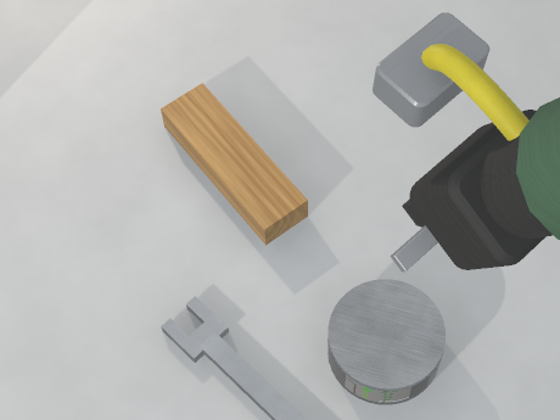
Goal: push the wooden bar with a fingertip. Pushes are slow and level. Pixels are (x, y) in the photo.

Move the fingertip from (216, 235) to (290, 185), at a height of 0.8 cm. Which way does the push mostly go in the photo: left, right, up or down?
right

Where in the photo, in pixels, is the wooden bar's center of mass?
(233, 162)

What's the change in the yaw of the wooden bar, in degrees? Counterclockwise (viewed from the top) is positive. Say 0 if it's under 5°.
36
